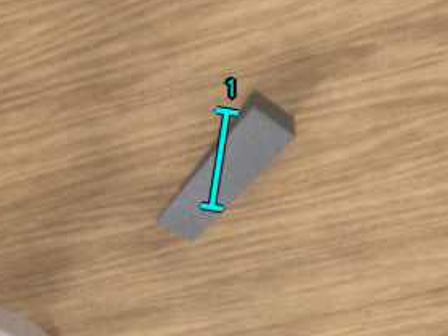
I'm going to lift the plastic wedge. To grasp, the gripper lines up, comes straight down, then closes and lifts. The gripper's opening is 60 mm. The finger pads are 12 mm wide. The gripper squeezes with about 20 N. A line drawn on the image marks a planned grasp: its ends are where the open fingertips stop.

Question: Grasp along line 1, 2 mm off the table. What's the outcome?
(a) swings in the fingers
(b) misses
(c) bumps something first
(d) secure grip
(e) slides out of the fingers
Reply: c
